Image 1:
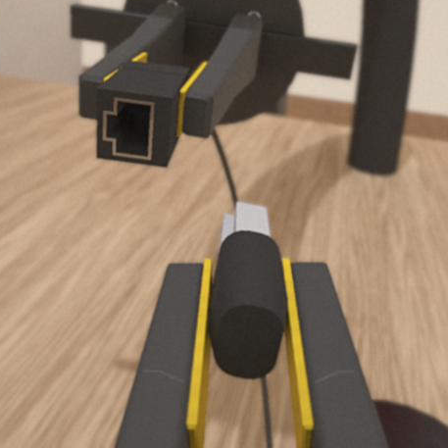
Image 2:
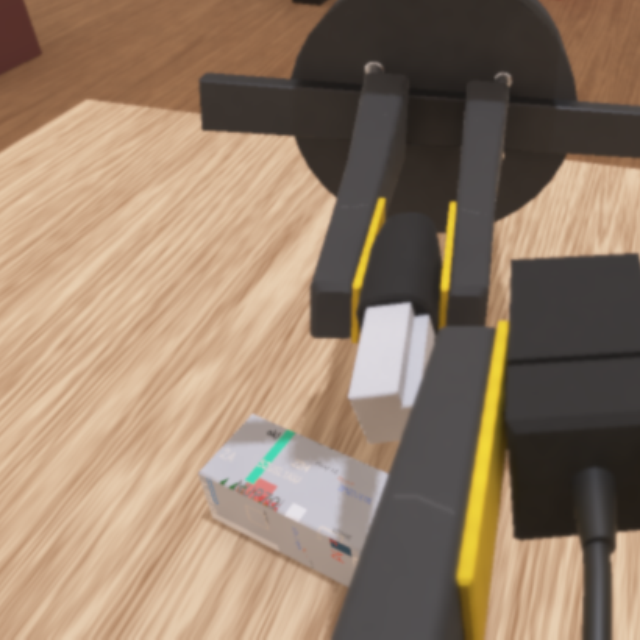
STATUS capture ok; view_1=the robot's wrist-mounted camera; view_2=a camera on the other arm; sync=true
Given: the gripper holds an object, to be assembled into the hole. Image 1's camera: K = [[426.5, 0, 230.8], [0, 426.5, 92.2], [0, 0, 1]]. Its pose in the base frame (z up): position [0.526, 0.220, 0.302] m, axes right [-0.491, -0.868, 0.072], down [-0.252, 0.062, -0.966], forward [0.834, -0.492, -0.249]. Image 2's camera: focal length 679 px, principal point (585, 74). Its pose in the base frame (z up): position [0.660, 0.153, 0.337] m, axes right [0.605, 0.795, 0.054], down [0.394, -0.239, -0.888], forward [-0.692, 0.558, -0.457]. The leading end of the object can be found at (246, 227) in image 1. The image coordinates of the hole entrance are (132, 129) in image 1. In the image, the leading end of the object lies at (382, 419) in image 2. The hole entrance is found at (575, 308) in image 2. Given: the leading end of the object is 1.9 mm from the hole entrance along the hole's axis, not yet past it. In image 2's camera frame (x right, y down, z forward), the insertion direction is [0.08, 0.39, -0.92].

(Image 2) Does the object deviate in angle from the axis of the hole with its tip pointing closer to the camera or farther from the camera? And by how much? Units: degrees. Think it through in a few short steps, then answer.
Tip at (382, 419)
30 mm back along its center line: (408, 255)
If it were straight, that would be at (414, 277)
The difference has a component of 22.9 px closer to the camera
At about 4.56 px/mm, that's 22.9 / 4.56 = 5.0 mm
Its back end leans asin(5.0 / 30) = 10° that way, so its tip points farther from the camera
Answer: 10° farther
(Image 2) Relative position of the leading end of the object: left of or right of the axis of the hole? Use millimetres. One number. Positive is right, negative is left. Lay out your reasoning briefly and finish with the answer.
Tip at (382, 419), hole at (575, 308)
Gap along the axis ≈ 1.9 mm
Pushed straight in, it lands at (379, 431)
Its miss has a component of 184.8 px left
Scale that way ≈ 7.61 px/mm
Offset = 184.8 / 7.61 = 24.3 mm
Answer: -24.3
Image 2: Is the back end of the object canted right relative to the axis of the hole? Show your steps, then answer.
Tip at (382, 419)
30 mm back along its center line: (408, 255)
If it were straight, that would be at (414, 277)
The difference has a component of 6.4 px left
At about 5.74 px/mm, that's 6.4 / 5.74 = 1.1 mm
Its back end leans asin(1.1 / 30) = 2° that way, so its tip points right
Answer: no
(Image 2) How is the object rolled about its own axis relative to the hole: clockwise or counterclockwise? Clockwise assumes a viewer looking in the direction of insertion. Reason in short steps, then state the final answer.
Across its tip, its midline runs from (350, 424) to (414, 415)
Matched to the hole, that would run from (349, 422) to (414, 417)
So it's rolled about 4° clockwise
Answer: clockwise
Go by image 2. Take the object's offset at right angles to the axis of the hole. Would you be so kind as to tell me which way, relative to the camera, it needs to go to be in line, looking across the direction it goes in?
Toward the camera
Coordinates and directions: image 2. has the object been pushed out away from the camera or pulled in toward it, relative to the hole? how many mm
pushed out away from the camera, 22.7 mm
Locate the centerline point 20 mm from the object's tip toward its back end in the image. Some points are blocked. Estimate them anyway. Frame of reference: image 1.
(247, 281)
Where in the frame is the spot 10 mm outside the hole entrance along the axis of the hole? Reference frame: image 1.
(118, 150)
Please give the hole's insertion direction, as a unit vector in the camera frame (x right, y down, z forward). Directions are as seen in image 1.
[0.06, -0.32, 0.94]
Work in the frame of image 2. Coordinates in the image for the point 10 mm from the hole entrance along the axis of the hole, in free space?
(570, 258)
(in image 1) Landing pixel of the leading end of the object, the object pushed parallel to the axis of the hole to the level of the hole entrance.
(246, 222)
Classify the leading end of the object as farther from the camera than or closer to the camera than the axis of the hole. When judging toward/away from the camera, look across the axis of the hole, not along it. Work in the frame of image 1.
farther
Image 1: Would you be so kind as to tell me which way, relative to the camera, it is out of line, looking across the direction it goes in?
Away from the camera
